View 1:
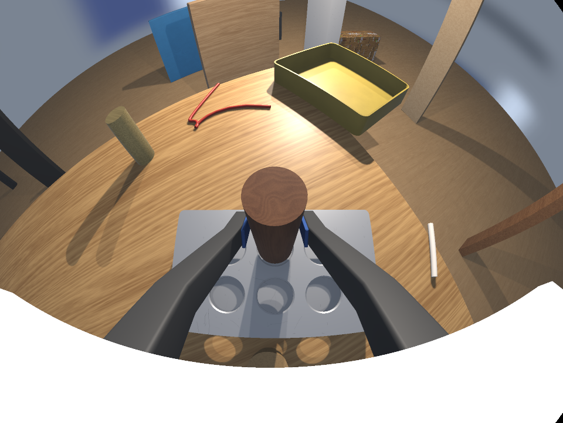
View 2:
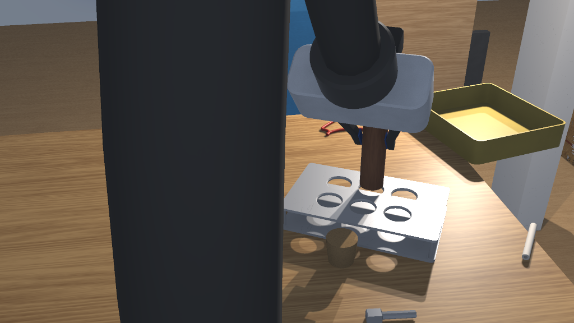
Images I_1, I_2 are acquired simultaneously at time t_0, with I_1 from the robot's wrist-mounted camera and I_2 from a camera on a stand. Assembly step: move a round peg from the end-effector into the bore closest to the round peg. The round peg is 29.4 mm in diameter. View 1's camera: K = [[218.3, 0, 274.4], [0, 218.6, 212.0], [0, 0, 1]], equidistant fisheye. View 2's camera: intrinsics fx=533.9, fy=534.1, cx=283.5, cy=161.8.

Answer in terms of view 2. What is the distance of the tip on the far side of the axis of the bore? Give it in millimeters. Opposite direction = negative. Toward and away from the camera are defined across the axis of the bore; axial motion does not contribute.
-0.3
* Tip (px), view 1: (274, 246)
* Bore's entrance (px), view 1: (275, 248)
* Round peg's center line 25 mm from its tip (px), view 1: (274, 238)
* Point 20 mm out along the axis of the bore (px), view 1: (275, 242)
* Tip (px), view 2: (371, 184)
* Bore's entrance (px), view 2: (371, 188)
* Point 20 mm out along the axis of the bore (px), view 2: (372, 175)
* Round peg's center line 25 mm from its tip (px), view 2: (372, 166)
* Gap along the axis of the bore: 7.1 mm
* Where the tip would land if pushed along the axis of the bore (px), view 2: (370, 188)
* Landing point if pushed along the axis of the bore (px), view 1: (275, 248)
